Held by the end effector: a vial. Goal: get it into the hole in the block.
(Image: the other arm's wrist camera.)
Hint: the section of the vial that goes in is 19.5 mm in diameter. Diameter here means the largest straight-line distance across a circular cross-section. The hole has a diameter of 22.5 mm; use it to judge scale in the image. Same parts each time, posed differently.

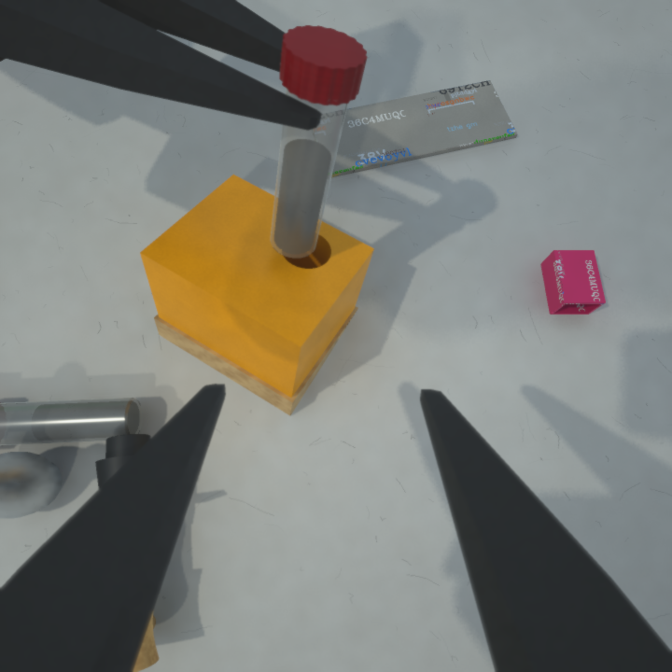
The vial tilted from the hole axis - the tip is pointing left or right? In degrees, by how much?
Left, 2 degrees
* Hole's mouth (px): (306, 249)
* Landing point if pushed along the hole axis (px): (291, 254)
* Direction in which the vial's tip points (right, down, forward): [-0.18, 0.55, 0.81]

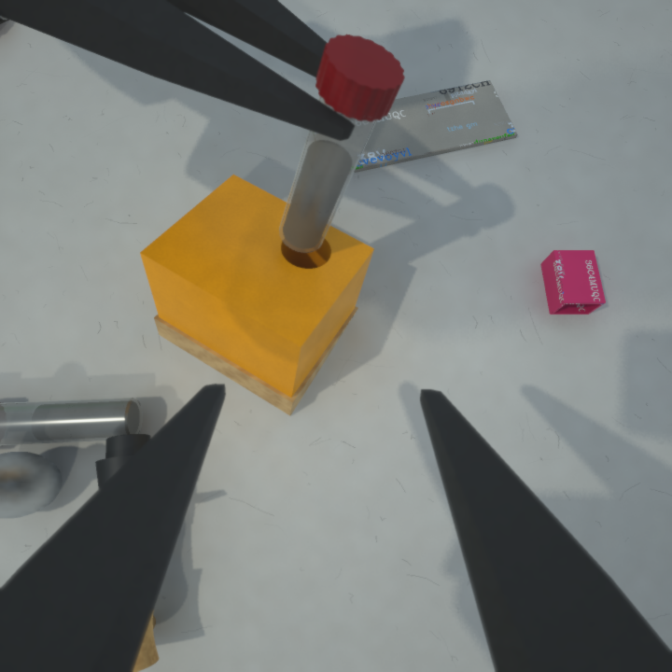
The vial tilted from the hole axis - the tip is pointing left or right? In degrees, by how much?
Left, 9 degrees
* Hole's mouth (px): (306, 249)
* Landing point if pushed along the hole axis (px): (299, 246)
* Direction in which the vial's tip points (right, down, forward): [-0.29, 0.46, 0.84]

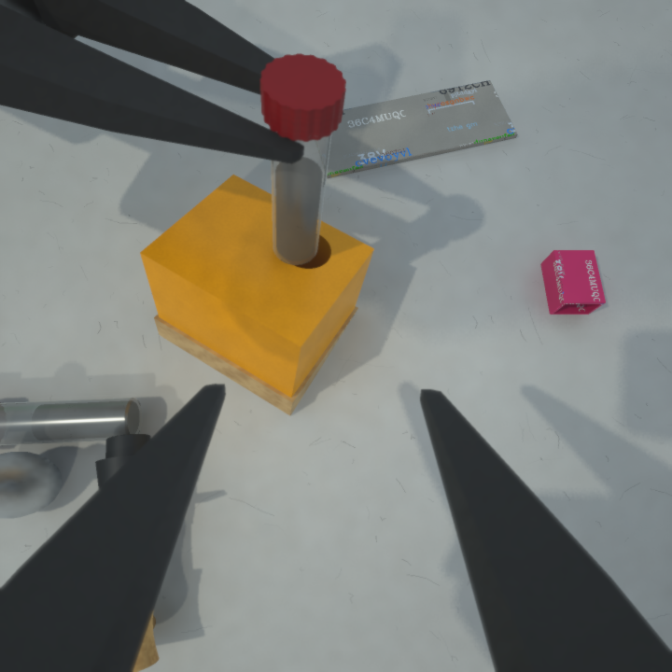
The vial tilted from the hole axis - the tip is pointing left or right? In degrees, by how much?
Right, 2 degrees
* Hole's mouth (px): (306, 249)
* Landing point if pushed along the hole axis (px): (295, 250)
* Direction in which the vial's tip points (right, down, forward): [-0.10, 0.44, 0.89]

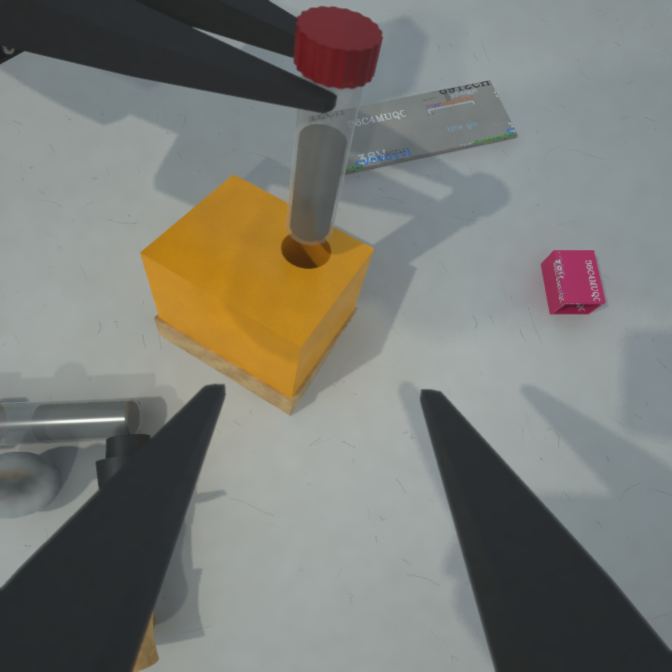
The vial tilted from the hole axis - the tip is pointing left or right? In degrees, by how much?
0 degrees
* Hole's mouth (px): (306, 249)
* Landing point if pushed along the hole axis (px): (306, 249)
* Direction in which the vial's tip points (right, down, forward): [-0.15, 0.53, 0.84]

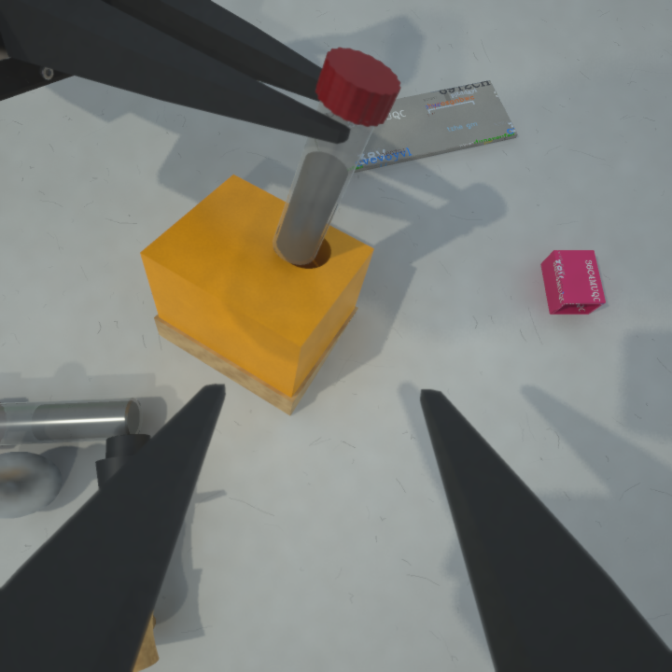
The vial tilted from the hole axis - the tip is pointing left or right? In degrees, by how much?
Left, 11 degrees
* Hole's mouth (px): (306, 249)
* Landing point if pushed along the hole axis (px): (293, 253)
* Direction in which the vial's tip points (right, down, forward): [-0.33, 0.55, 0.77]

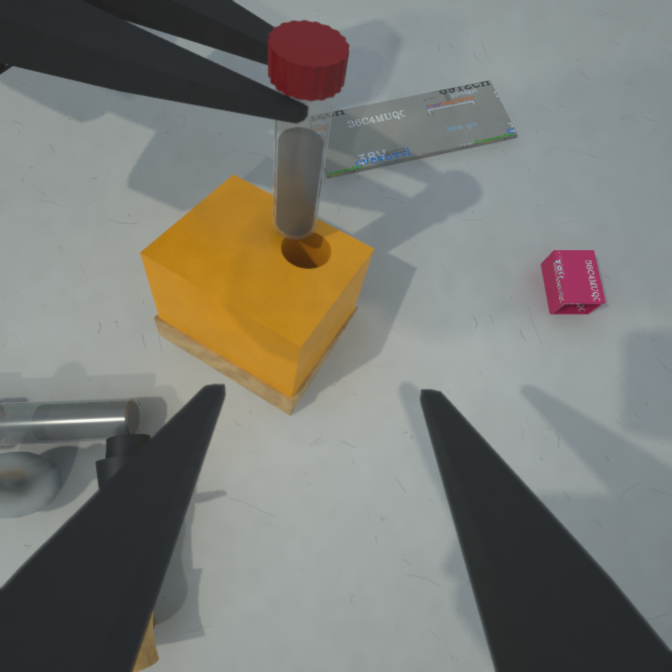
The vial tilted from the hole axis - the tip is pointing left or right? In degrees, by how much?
Right, 1 degree
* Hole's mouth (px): (306, 249)
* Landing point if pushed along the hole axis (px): (293, 230)
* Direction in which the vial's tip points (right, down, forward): [-0.12, 0.48, 0.87]

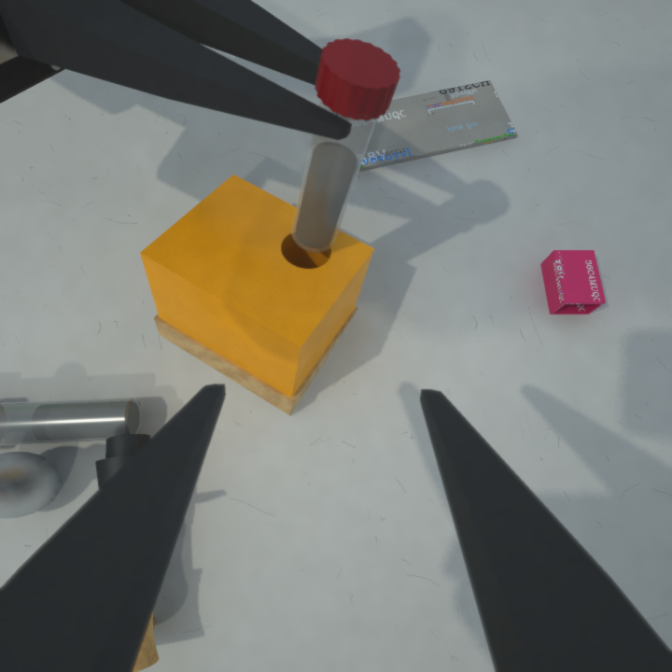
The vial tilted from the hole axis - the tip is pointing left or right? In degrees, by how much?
Left, 4 degrees
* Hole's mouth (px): (306, 249)
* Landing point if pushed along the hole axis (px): (312, 241)
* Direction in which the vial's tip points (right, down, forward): [-0.22, 0.48, 0.85]

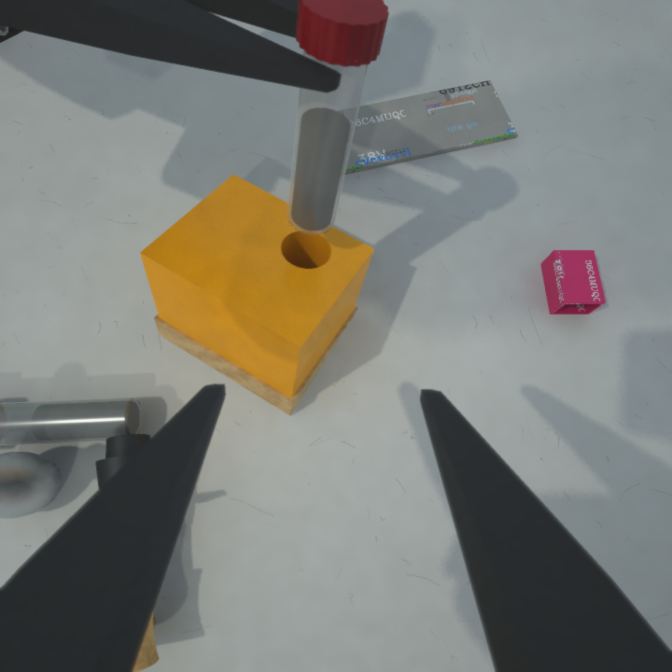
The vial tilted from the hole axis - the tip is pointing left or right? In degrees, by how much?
0 degrees
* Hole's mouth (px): (306, 249)
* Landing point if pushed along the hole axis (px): (306, 248)
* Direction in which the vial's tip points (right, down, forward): [-0.15, 0.54, 0.83]
